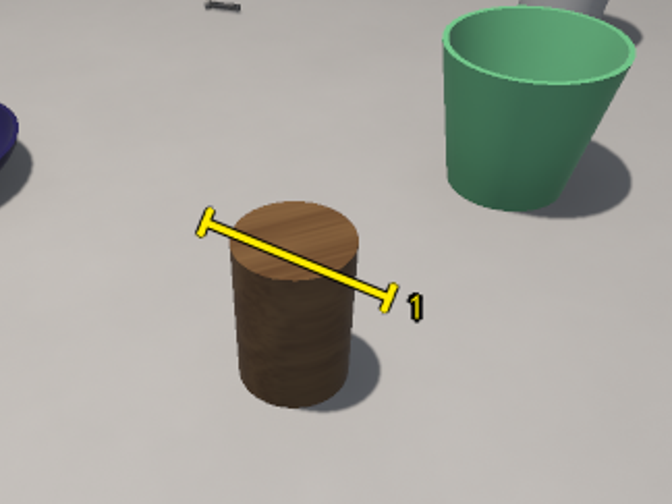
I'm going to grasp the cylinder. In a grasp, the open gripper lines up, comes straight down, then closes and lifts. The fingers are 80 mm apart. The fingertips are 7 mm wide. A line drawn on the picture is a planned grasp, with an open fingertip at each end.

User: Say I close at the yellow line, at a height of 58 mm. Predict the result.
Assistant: It's held firmly, and lifts cleanly.
